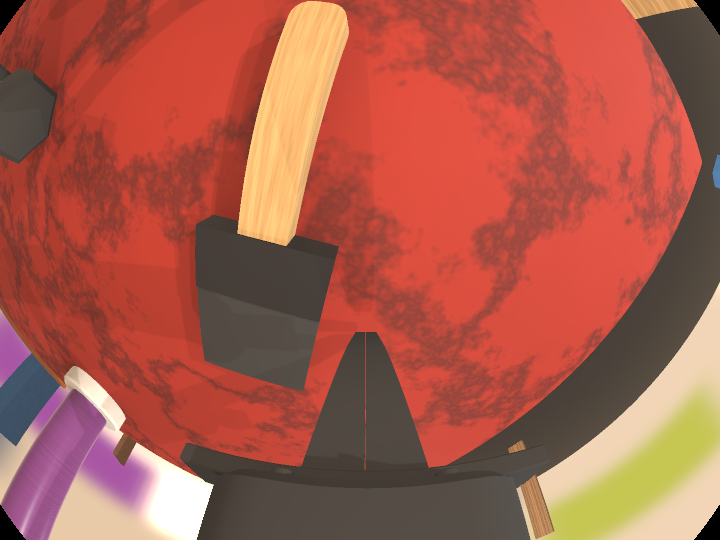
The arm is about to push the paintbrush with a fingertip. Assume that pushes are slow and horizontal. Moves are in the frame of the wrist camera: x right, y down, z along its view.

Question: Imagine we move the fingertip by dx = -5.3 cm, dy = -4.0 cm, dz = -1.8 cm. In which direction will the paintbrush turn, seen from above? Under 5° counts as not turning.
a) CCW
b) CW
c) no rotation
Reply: b
